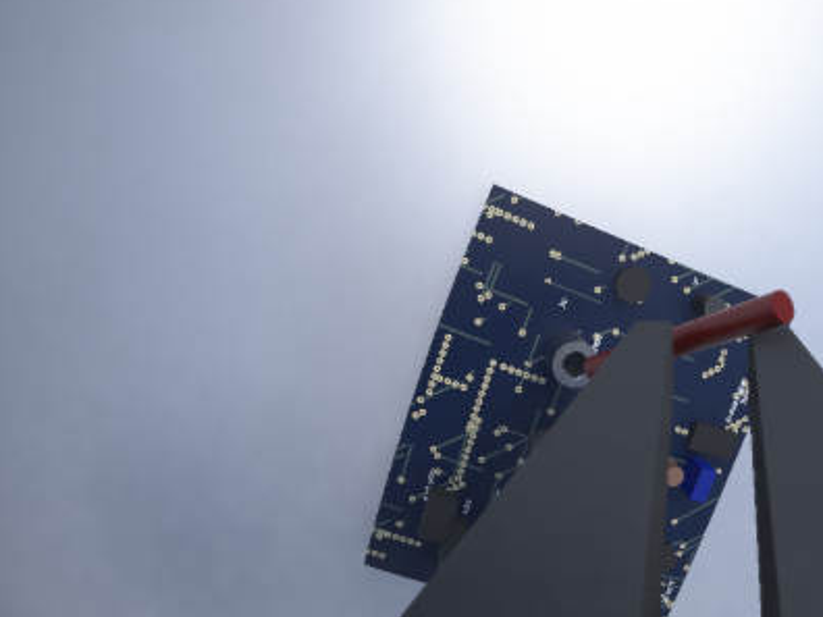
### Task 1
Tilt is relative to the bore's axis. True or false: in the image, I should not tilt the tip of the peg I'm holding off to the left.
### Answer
True

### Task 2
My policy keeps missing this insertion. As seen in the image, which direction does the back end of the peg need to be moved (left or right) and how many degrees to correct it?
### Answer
Left, 24.6 degrees

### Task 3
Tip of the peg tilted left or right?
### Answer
Left

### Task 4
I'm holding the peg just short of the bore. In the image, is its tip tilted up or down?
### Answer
Down

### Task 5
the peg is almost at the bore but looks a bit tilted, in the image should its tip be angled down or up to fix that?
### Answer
its tip should be angled up.

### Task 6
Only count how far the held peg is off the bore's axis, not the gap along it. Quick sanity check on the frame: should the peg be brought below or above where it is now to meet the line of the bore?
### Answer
Below

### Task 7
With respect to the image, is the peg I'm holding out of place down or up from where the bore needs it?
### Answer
up

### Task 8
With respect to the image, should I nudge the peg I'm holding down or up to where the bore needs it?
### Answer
down
